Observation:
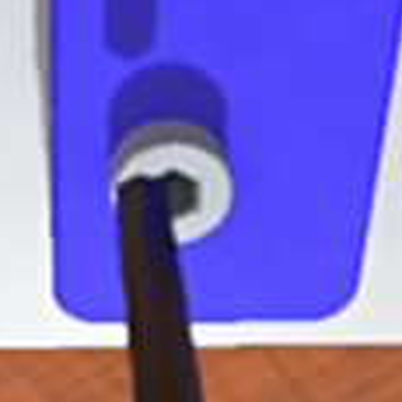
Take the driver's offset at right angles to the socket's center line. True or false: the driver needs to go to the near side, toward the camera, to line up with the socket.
False
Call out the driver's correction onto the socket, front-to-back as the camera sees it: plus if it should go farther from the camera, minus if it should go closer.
+5.2 mm
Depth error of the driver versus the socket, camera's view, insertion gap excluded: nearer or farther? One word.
nearer
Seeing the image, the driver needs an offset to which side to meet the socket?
The right
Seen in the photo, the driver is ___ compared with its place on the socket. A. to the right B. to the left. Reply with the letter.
B
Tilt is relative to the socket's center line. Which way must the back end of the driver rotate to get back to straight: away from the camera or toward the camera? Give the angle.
Toward the camera, 6°
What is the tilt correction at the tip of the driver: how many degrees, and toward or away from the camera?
6° away from the camera
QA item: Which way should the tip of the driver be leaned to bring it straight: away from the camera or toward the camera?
The tip should be leaned 6° away from the camera.
